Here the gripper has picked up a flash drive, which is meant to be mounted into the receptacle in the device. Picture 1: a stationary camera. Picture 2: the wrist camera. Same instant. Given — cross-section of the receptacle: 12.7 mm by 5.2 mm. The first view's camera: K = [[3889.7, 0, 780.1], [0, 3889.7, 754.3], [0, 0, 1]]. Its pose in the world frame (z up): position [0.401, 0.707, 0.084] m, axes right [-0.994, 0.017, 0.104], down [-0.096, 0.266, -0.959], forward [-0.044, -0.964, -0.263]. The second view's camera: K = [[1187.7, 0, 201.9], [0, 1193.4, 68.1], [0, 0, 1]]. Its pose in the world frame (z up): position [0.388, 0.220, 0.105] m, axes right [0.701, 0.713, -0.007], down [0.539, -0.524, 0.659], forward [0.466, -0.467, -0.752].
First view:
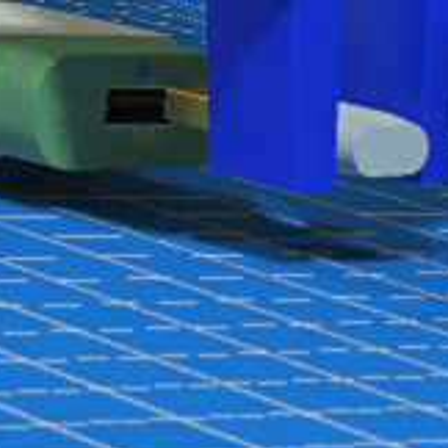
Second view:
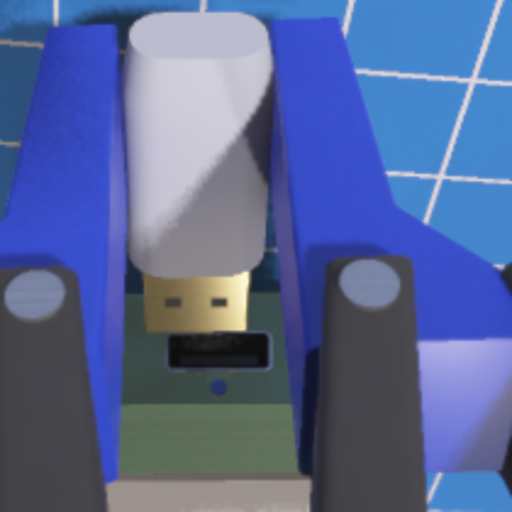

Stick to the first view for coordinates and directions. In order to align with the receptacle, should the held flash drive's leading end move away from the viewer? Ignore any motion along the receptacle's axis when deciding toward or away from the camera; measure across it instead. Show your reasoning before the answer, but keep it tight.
The first view: leading end at (197, 102), receptacle at (140, 106)
The second view: leading end at (195, 317), receptacle at (218, 351)
Let g be the gap along the axis, d the offset away from the first view's camera, and s the offset downward in the first view
s ≈ -2.4 mm
In the first view it looks 7.8 mm out along the axis: 0.64 g + 0.77 d = 7.8
In the second view it looks -2.7 mm across the axis (right is positive): -0.98 d + 0.19 s = -2.7
Solving: g = 9.4 mm, d = 2.3 mm
Final answer: no
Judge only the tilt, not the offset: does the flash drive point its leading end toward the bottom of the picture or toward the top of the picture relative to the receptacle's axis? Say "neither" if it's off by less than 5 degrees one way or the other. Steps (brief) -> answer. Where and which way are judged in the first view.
Leading end at (197, 102)
30 mm back along its center line: (329, 135)
If it were straight, that would be at (334, 134)
The difference has a component of 2.3 px toward the bottom of the picture
At about 7.22 px/mm, that's 2.3 / 7.22 = 0.3 mm
Its tail end leans asin(0.3 / 30) = 1° that way, so its leading end points toward the top of the picture
Final answer: neither
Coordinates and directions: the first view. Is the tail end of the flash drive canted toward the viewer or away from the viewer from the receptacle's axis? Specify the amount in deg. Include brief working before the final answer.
If it were straight, the flash drive would be seen about 40° from end-on
It's seen about 39° from end-on
Its tail end leans 40 - 39 = 1° toward the viewer, so its leading end points away from the viewer
Final answer: 1 degree toward
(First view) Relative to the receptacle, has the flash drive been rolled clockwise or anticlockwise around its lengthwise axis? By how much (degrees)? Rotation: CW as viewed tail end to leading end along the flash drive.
2 degrees anticlockwise
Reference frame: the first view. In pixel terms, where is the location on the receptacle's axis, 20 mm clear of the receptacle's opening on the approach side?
(229, 127)
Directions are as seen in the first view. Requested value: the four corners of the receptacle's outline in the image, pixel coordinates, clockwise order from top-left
(106, 88), (175, 88), (173, 124), (104, 124)
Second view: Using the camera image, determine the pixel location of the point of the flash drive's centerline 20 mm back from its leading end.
(196, 202)
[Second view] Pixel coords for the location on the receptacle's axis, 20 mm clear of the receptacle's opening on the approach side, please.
(216, 246)
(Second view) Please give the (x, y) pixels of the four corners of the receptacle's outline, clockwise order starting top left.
(168, 334), (268, 333), (270, 368), (167, 368)
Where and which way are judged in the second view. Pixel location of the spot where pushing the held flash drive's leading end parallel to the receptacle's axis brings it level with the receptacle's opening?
(197, 364)
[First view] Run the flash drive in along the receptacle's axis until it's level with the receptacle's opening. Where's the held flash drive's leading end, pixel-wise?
(155, 93)
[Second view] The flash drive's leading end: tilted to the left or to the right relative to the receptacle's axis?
left
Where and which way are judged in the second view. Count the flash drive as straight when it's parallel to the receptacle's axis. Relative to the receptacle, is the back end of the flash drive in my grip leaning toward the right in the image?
Yes
